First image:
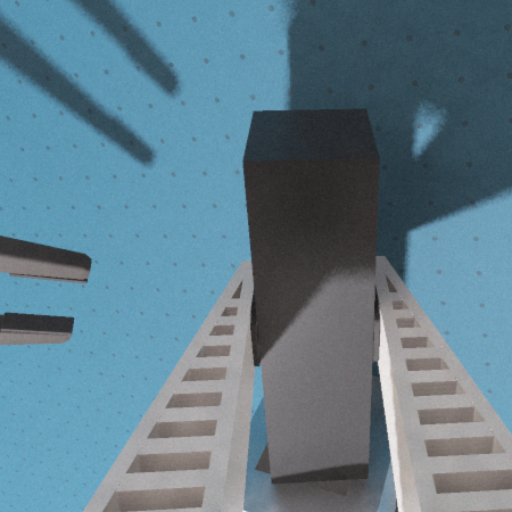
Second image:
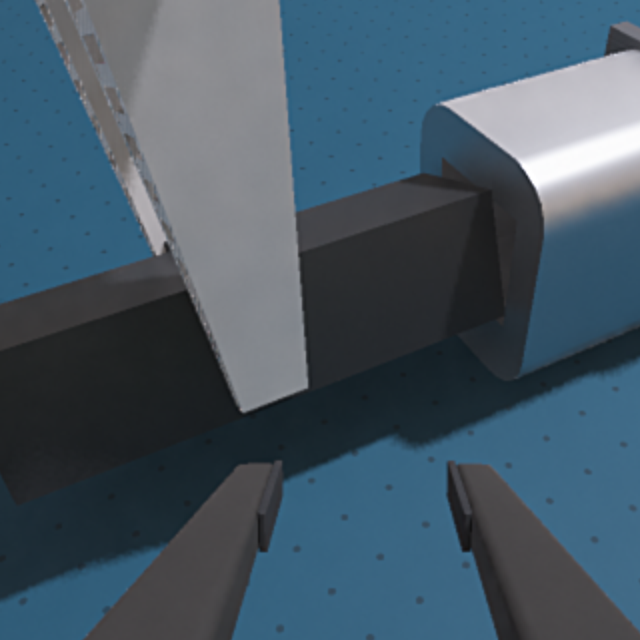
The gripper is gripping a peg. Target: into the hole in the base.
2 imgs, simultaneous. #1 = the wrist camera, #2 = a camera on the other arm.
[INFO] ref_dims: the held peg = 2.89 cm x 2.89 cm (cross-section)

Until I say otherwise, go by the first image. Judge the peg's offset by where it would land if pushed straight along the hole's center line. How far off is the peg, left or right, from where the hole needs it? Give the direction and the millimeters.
1.2 mm right
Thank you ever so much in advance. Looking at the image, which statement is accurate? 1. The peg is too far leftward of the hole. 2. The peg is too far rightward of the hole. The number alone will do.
2
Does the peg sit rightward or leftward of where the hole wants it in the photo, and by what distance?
Rightward, 1.2 mm
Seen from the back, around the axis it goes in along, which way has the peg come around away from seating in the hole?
Counterclockwise
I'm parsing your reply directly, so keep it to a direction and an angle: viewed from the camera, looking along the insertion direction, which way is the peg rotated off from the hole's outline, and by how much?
counterclockwise 20.3°
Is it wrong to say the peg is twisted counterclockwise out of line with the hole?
No
